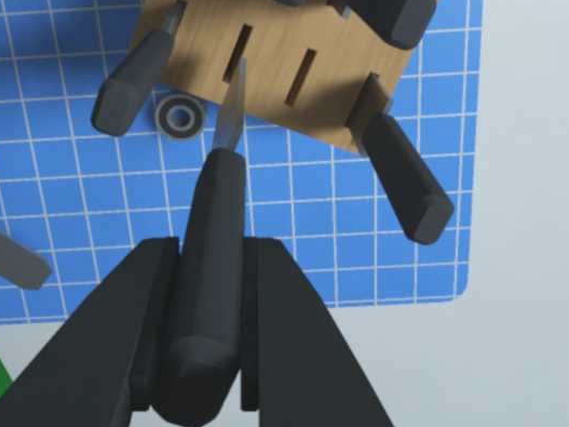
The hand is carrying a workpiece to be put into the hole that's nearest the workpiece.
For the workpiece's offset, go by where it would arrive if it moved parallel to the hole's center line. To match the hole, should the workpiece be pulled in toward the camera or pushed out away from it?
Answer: Pulled in
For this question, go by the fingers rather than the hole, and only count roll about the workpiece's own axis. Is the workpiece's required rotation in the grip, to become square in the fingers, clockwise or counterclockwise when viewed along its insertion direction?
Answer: Counterclockwise
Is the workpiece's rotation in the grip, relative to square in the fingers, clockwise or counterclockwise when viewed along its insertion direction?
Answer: Clockwise
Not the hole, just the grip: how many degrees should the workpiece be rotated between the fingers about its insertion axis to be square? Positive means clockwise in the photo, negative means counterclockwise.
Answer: -21°
